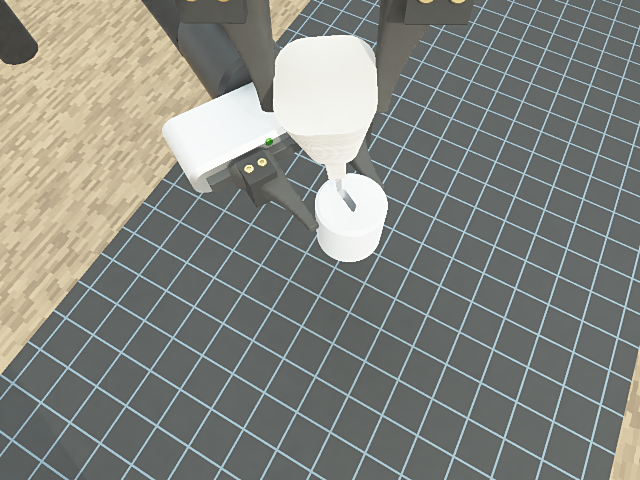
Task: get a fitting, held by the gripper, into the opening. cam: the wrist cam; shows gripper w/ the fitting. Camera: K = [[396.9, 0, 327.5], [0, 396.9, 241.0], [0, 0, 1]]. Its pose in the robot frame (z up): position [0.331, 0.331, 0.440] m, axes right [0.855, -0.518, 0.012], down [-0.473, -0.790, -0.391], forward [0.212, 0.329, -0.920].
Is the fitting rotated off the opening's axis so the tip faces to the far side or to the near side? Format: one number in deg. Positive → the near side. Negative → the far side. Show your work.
If it were straight, the fitting would be seen about 34° from end-on
It's seen about 21° from end-on
Its back end leans 34 - 21 = 13° to the near side, so its tip points to the far side
So: -13
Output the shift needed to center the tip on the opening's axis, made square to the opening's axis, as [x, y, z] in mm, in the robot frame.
[-0.8, -9.4, 0.4]
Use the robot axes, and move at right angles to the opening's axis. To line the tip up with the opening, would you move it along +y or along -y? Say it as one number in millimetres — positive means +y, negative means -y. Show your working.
Move right ≈ 4.7 mm, along [0.82, -0.57, 0.02]
Move to the far side ≈ -8.2 mm, along [0.57, 0.82, -0.03]
y: 4.7 × -0.57 + -8.2 × 0.82 = -9.4 mm
So: -9.4
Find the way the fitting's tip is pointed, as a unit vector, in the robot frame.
[0.18, 0.11, -0.98]
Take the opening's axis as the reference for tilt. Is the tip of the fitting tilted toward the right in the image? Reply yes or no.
yes
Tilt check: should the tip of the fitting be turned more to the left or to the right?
left
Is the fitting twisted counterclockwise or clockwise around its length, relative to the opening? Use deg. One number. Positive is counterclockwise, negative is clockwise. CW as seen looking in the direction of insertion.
-31
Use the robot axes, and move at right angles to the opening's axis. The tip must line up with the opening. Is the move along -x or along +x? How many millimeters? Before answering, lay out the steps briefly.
Move right ≈ 4.7 mm, along [0.82, -0.57, 0.02]
Move to the far side ≈ -8.2 mm, along [0.57, 0.82, -0.03]
x: 4.7 × 0.82 + -8.2 × 0.57 = -0.8 mm
So: 0.8 mm -x
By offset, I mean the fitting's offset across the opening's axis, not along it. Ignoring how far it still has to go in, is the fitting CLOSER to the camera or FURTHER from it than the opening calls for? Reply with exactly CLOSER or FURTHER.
FURTHER
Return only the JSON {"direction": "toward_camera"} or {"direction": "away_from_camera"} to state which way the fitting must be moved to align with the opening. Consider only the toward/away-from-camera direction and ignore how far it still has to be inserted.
{"direction": "toward_camera"}
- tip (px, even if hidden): [339, 179]
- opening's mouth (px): [347, 199]
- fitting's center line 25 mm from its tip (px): [336, 160]
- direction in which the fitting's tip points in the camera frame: [0.09, 0.21, 0.97]
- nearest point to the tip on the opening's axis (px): [347, 193]
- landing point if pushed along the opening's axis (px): [339, 185]
